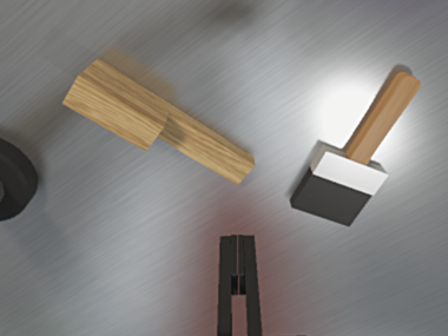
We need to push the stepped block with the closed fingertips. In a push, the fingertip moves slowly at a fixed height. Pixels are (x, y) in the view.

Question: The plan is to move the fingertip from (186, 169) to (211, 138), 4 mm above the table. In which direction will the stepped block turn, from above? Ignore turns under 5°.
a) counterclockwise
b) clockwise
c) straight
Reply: a
